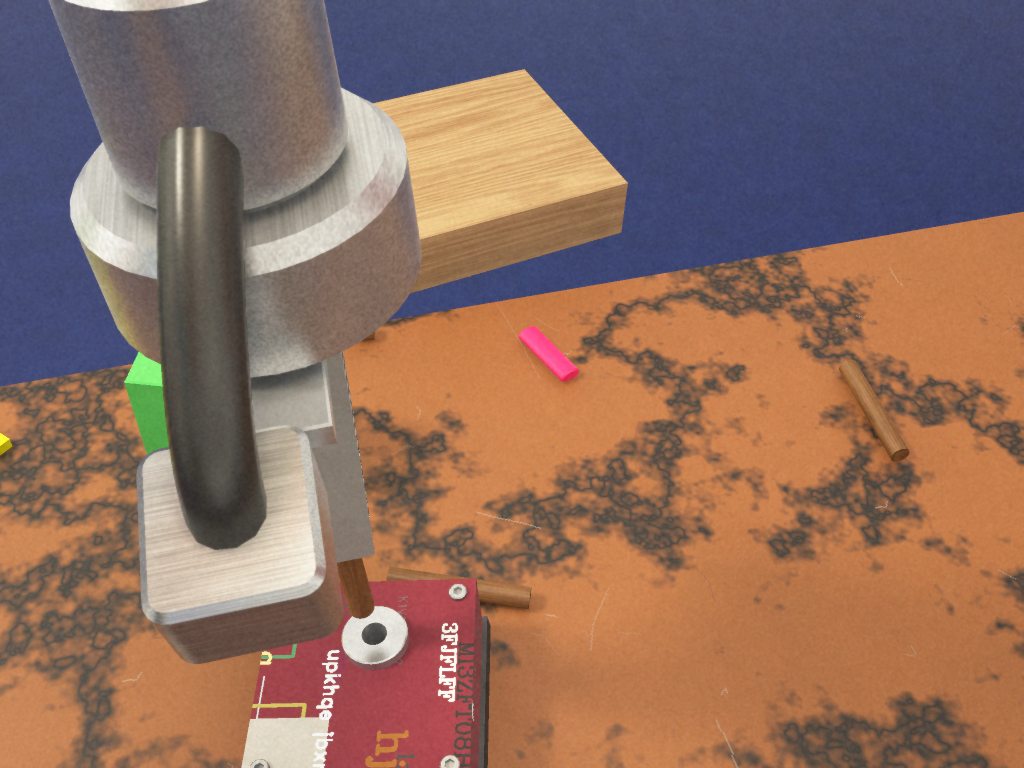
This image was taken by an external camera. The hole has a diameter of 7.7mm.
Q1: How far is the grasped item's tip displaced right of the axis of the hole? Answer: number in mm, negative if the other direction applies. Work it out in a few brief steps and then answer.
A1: Tip at (361, 607), hole at (374, 633)
Gap along the axis ≈ 15.0 mm
Pushed straight in, it lands at (369, 634)
Its miss has a component of 4.7 px left
Scale that way ≈ 3.38 px/mm
Offset = 4.7 / 3.38 = 1.4 mm
=> -1.4
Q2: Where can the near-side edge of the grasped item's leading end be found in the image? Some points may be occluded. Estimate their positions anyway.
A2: (364, 618)
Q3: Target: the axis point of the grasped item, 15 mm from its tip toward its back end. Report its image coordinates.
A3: (353, 578)
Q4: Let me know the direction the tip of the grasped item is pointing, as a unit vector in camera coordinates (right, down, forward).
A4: [0.06, 0.69, 0.72]
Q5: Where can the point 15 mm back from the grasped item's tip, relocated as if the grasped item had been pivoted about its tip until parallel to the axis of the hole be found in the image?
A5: (353, 578)
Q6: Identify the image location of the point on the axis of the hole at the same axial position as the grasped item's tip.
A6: (366, 606)
